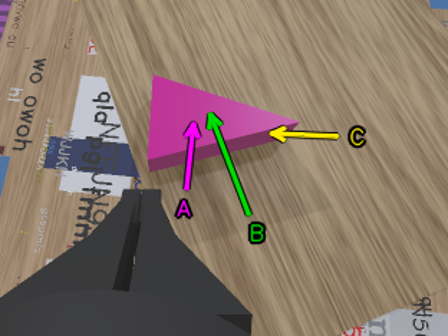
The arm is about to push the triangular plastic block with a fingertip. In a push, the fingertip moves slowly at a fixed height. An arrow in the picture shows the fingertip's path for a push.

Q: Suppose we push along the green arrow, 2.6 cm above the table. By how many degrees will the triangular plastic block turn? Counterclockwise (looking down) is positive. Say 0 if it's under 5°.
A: 21

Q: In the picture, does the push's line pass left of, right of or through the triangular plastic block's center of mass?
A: Right of it

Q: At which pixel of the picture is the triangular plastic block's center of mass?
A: [197, 126]

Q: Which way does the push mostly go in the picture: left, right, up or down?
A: up
